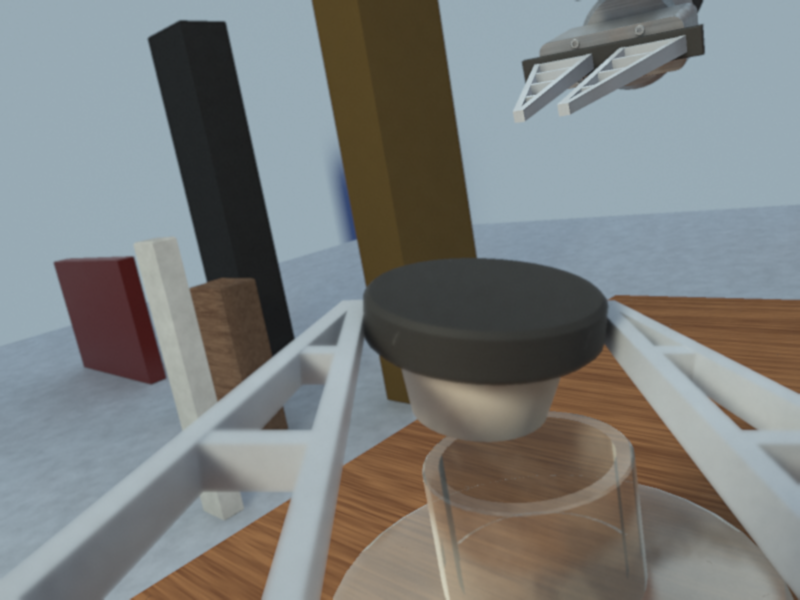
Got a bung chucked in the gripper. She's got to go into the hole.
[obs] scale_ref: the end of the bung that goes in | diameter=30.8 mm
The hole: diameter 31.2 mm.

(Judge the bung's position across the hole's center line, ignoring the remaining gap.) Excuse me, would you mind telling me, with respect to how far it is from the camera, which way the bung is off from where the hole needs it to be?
Too far from the camera
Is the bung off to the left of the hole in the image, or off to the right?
It's off to the left.
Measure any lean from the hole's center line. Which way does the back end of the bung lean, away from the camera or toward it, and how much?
Toward the camera, 5.4 degrees.
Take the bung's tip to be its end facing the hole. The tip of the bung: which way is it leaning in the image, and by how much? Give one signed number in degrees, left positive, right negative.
10.1°
